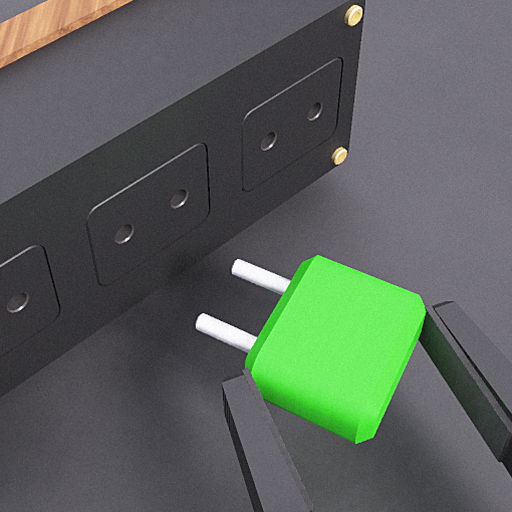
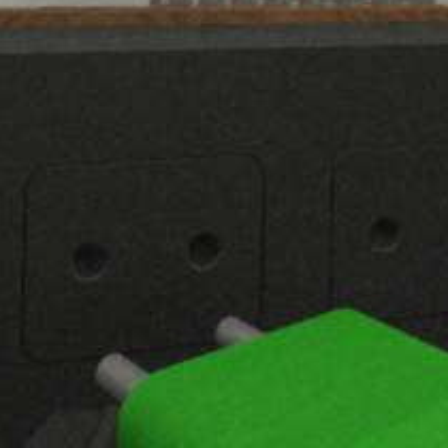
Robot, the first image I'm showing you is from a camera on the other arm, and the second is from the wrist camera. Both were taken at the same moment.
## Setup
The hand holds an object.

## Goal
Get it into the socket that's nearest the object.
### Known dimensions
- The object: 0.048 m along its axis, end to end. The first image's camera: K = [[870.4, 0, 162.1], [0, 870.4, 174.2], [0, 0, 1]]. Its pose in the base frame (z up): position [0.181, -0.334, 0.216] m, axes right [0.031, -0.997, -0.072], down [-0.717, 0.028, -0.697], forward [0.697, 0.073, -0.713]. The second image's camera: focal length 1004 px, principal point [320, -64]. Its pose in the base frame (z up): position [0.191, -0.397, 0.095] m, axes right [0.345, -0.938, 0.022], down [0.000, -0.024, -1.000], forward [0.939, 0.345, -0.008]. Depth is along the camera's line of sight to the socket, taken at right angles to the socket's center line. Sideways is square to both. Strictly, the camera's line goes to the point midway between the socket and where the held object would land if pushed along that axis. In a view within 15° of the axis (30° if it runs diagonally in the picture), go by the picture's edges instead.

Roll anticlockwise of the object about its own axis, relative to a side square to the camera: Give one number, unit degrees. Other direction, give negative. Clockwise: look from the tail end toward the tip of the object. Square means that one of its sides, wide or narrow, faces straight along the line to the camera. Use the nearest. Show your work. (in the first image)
Across its tip, its midline runs from [194, 326] to [237, 260]
Square to the camera, that would run from [198, 335] to [234, 250]
So it's rolled about 31° clockwise
Answer: -31

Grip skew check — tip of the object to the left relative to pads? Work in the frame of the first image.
yes

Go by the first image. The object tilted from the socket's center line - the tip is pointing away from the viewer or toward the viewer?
toward

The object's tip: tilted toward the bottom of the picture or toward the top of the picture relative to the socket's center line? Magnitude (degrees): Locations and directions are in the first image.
down, 18°

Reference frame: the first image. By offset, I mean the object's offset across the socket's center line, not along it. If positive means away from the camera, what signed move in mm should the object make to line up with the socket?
-2.5 mm
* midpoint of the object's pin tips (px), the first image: [216, 292]
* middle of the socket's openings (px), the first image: [152, 215]
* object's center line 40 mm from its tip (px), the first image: [366, 357]
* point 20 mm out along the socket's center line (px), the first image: [200, 258]
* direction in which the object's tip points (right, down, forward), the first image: [-0.86, -0.33, 0.40]
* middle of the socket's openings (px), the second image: [148, 256]
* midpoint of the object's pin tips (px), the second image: [170, 349]
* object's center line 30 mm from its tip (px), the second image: [309, 437]
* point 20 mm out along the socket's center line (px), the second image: [173, 298]
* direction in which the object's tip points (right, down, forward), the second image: [-0.65, -0.03, 0.76]
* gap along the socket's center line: 28.7 mm
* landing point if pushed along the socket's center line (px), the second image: [134, 279]
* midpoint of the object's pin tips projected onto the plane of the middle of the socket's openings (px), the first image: [147, 228]

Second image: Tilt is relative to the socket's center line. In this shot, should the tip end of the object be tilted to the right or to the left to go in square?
It should be tilted to the right.

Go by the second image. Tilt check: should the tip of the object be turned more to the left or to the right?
right

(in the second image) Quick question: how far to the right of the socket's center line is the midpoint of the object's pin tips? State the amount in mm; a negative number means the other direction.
-3.7

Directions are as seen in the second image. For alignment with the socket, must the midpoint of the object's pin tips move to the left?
no
